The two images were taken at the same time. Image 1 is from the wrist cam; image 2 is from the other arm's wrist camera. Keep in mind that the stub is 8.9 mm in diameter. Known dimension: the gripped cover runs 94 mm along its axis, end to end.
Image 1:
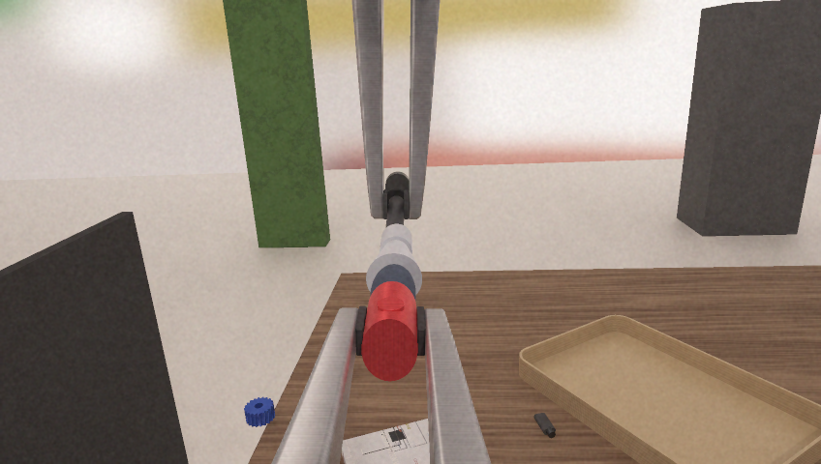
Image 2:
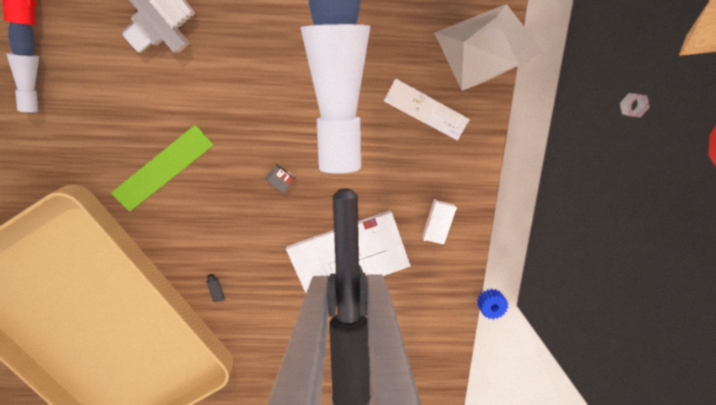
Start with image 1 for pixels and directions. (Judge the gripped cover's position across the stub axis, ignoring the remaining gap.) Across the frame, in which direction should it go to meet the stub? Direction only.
left

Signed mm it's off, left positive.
-1 mm

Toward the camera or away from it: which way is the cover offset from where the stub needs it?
Toward

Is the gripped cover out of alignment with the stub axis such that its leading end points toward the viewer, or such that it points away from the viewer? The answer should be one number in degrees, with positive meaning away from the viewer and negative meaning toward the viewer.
0.8

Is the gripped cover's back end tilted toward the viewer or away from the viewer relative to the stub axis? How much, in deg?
0.8 deg toward
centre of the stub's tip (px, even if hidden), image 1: (394, 234)
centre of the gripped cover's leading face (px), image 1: (396, 238)
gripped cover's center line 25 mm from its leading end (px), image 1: (395, 259)
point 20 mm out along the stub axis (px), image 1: (393, 250)
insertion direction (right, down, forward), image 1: [0.00, -0.35, 0.94]
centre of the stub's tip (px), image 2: (344, 190)
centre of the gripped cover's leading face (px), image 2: (340, 168)
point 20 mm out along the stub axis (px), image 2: (343, 132)
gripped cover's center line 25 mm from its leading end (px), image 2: (337, 92)
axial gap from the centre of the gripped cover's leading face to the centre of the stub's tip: 8 mm
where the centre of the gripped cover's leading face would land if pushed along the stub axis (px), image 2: (340, 191)
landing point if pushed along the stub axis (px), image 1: (397, 232)
